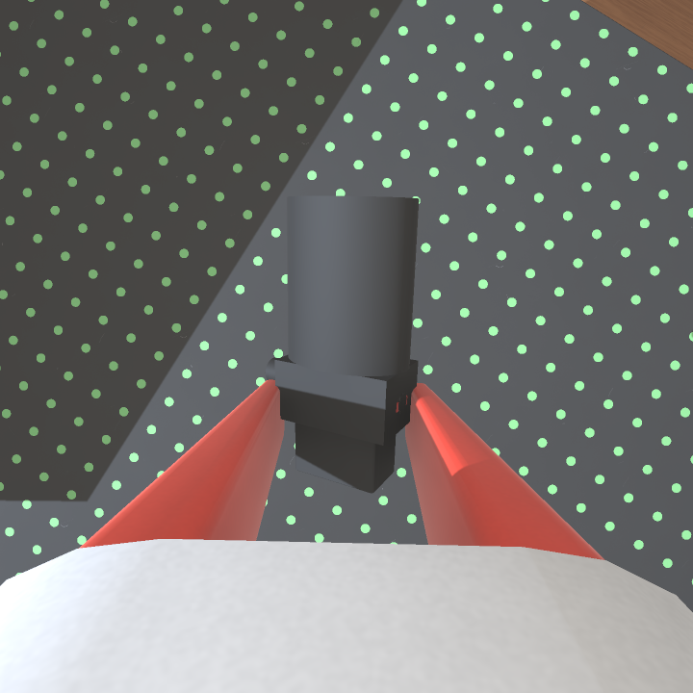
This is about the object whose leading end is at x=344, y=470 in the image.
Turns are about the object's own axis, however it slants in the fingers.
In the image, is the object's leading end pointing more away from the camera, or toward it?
away
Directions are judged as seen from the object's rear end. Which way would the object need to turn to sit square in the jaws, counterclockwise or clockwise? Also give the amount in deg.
counterclockwise, 29°
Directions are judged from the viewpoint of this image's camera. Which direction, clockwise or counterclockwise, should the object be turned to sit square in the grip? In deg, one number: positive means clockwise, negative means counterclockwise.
-29
